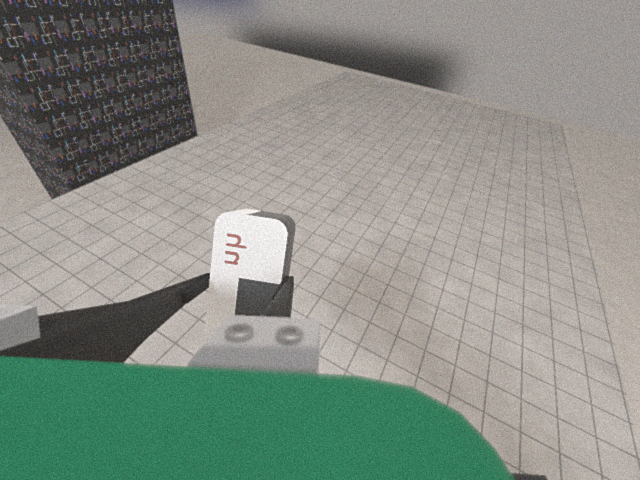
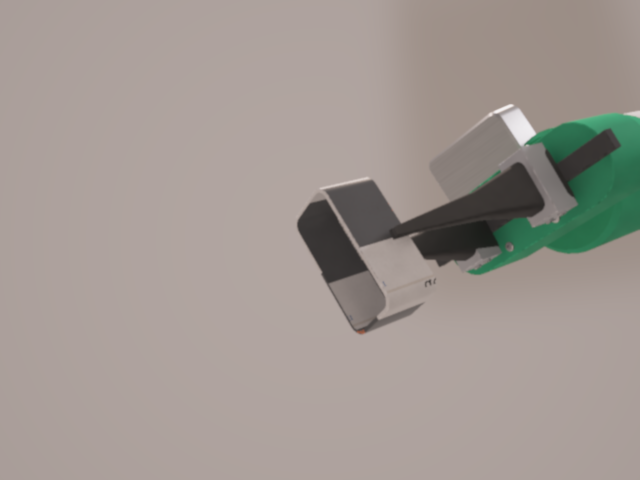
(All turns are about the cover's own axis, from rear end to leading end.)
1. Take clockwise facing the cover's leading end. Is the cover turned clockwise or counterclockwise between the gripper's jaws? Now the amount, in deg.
Counterclockwise, 7°
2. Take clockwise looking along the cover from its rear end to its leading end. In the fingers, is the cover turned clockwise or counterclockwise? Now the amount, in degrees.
Clockwise, 7°
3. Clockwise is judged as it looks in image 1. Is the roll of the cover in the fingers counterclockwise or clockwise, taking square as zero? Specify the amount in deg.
Clockwise, 7°
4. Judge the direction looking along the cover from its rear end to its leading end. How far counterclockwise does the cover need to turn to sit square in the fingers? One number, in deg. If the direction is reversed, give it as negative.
7
